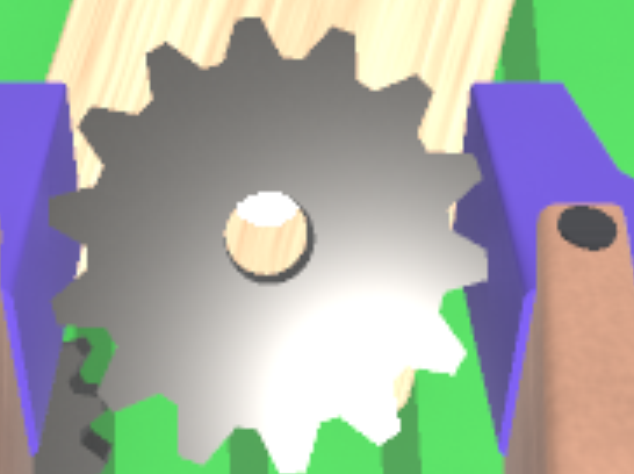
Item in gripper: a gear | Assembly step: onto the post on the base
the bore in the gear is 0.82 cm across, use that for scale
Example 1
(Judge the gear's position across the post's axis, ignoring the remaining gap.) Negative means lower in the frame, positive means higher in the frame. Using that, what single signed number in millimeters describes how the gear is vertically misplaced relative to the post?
-4 mm
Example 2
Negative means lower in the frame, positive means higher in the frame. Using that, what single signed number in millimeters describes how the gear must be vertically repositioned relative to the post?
+4 mm
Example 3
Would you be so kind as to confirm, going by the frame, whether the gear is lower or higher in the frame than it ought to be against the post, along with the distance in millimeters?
Lower, 4 mm
